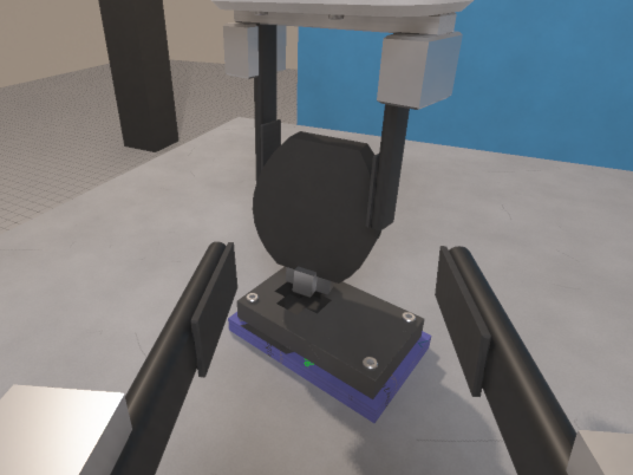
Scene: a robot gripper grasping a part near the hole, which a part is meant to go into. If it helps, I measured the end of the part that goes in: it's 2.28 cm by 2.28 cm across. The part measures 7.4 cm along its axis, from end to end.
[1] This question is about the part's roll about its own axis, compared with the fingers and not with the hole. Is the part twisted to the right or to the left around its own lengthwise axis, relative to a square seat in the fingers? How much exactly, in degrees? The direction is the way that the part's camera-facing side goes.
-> Right, 18°

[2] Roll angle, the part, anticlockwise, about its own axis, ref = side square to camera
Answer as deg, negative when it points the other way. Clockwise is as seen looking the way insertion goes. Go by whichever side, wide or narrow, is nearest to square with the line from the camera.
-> -17

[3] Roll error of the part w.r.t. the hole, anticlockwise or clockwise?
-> Anticlockwise

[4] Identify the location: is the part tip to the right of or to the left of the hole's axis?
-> Right

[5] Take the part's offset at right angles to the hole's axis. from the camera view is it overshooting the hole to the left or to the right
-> to the right

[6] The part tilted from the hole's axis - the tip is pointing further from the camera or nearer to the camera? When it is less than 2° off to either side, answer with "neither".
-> Nearer

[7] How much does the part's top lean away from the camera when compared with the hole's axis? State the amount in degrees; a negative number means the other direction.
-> 3

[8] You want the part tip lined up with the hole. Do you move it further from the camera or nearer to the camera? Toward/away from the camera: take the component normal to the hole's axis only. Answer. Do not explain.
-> Nearer

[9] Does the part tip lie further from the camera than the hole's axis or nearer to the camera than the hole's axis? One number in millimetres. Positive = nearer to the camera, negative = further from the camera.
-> -4.7

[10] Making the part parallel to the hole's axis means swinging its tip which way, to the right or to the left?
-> Right

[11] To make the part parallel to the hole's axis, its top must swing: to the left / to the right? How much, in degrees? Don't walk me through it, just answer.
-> Left, 4°
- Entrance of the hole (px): (302, 295)
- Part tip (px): (309, 283)
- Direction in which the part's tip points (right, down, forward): [-0.06, 0.90, 0.42]
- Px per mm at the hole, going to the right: 2.0
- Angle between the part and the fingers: 5°
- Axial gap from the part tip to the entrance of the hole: 4.1 mm
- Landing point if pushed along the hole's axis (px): (309, 290)
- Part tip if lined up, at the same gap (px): (302, 288)
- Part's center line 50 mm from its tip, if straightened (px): (313, 193)
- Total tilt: 6°
